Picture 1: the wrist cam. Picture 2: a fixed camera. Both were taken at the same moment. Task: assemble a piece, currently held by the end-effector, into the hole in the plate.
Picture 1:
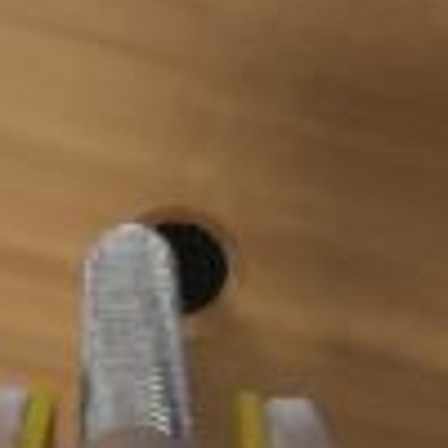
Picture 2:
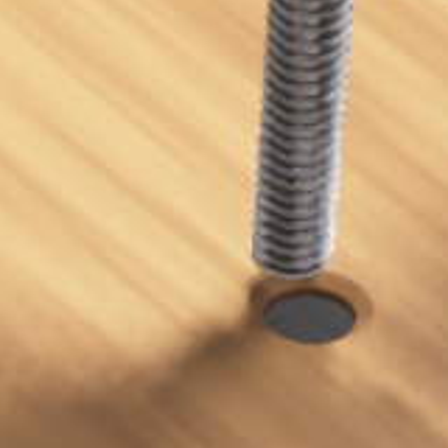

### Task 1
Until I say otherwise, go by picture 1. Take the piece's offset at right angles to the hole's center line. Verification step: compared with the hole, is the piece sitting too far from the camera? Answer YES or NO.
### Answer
NO
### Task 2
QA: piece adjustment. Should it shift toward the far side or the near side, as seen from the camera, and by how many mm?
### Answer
Far side, 1.3 mm
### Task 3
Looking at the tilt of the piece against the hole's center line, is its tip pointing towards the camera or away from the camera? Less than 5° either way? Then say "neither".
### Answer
neither
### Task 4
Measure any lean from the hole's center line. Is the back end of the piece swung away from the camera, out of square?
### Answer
Yes
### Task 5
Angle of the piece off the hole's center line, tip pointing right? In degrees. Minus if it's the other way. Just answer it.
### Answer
-3
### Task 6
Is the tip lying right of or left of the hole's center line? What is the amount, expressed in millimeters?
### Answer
left, 4.0 mm
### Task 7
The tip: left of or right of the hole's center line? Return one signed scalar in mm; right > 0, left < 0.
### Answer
-4.0
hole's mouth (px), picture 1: x=176, y=273
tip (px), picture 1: x=130, y=266
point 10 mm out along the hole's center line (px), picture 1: x=174, y=309
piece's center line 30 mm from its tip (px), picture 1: x=135, y=409
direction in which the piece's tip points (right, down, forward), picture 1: [0.00, -0.35, 0.94]
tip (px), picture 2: x=290, y=256
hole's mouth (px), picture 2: x=310, y=306
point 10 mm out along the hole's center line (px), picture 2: x=317, y=219
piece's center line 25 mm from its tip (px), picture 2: x=307, y=42
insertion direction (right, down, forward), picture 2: [-0.03, 0.70, 0.71]
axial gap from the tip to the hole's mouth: 3.1 mm
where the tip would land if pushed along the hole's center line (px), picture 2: x=288, y=282
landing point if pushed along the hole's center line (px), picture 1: x=132, y=255
